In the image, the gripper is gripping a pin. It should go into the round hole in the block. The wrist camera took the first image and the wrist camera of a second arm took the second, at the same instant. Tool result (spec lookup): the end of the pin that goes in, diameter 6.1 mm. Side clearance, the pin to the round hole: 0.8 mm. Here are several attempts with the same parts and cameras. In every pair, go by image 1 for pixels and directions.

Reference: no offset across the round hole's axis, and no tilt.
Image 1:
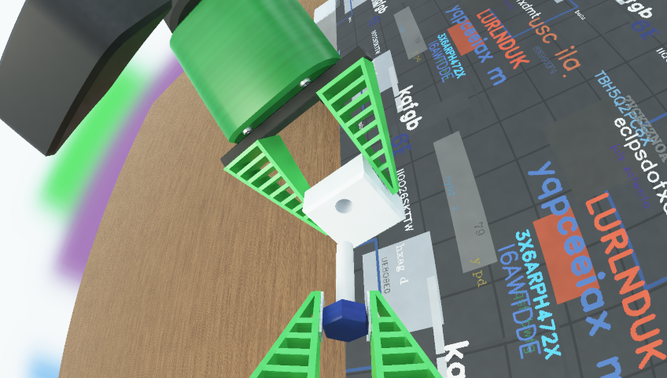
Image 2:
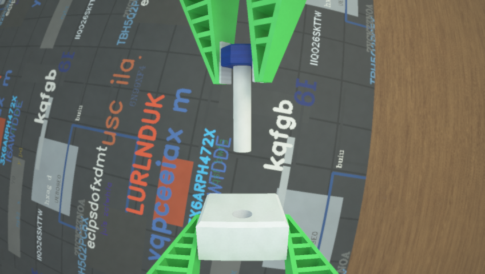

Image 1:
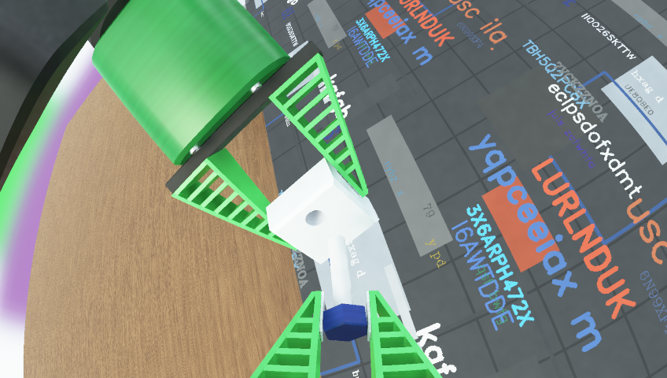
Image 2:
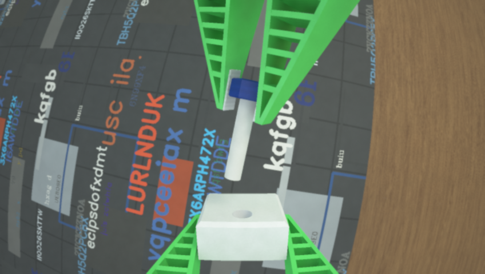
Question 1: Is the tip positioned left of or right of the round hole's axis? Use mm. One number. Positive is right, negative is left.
4.9
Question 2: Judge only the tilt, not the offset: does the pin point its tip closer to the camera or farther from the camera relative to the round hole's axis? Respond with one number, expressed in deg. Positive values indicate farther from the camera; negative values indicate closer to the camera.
-5
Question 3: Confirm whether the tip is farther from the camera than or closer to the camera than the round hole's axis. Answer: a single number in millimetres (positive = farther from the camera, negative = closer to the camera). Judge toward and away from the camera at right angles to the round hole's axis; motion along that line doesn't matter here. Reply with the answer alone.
1.5
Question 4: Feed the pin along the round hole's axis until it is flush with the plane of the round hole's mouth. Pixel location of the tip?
(328, 216)
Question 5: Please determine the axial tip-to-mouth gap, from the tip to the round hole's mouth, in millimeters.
13.4

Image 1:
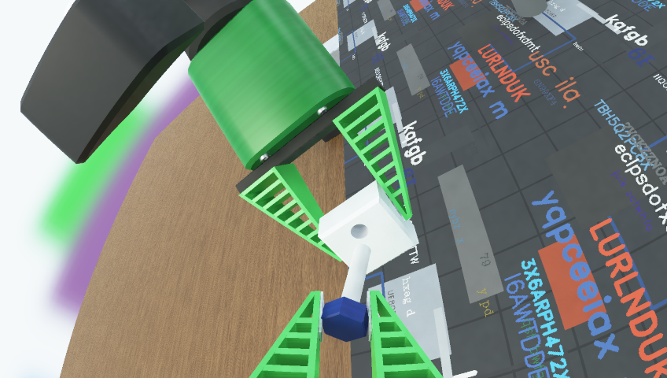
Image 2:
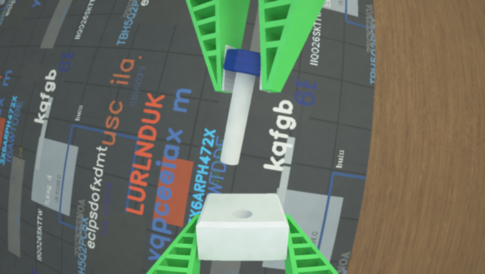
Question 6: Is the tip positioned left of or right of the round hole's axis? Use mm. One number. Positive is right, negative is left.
0.7
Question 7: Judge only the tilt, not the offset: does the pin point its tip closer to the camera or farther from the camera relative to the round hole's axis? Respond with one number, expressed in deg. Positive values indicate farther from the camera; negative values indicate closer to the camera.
-2
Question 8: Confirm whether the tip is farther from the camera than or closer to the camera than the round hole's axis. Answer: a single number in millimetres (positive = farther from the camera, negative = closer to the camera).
-6.9
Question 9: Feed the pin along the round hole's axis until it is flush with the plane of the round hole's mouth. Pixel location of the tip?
(360, 217)
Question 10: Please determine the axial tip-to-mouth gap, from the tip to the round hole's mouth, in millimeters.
21.9

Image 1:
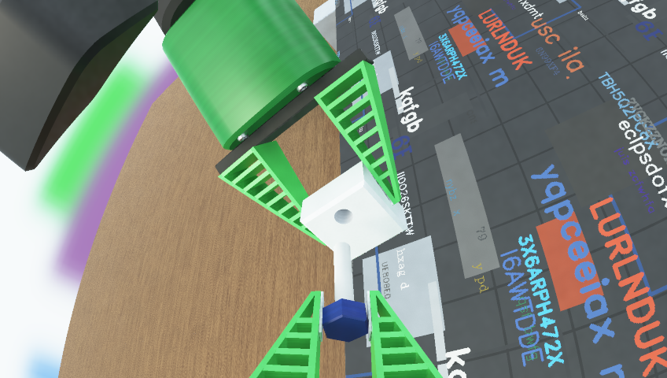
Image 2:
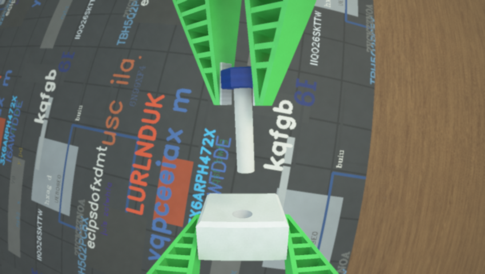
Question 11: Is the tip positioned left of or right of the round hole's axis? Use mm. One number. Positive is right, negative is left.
-0.7
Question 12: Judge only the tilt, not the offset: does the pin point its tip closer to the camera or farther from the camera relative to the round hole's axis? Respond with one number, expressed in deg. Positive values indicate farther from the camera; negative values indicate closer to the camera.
1
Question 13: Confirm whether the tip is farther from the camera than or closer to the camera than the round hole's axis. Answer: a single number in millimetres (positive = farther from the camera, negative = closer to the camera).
1.2
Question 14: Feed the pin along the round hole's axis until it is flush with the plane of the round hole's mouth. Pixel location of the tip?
(341, 219)
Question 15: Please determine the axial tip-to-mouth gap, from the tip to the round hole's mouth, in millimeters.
17.0

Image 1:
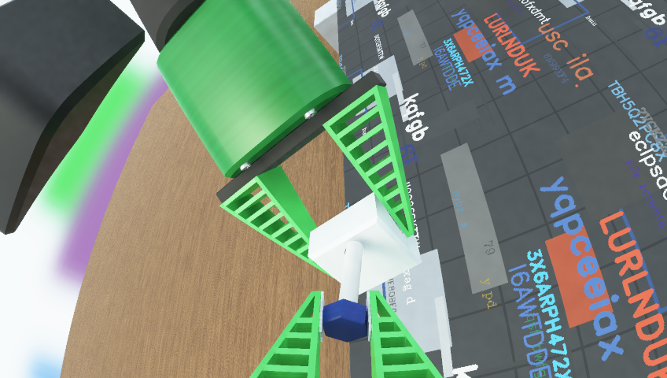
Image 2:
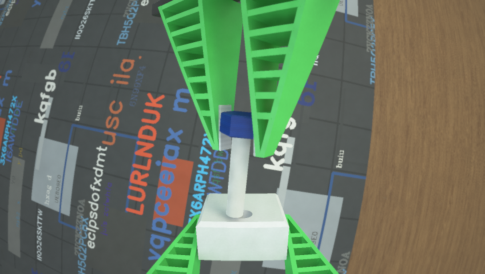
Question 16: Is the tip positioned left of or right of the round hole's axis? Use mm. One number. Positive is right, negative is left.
0.2
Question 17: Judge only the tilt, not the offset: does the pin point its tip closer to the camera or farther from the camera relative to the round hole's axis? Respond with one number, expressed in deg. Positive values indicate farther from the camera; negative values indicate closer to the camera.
0
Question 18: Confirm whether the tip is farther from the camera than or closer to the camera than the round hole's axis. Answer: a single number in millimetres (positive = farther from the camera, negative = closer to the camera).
-4.6
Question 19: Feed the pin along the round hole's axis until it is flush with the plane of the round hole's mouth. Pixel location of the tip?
(354, 243)
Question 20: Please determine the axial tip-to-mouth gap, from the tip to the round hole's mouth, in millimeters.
1.8

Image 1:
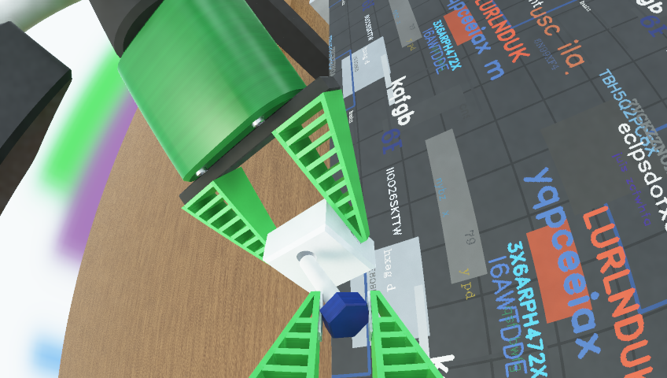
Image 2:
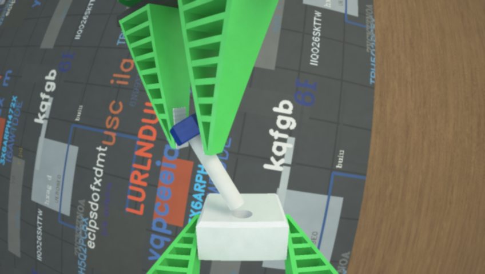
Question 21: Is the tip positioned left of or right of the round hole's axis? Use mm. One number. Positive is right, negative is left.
0.4
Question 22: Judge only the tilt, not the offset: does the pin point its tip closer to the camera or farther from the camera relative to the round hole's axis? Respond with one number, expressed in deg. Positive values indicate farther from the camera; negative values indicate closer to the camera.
20
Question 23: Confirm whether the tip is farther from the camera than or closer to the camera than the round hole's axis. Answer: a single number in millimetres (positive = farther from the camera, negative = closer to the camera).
-2.2
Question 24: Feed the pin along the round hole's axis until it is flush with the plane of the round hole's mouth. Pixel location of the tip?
(308, 253)
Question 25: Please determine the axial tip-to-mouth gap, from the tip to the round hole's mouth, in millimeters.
4.1
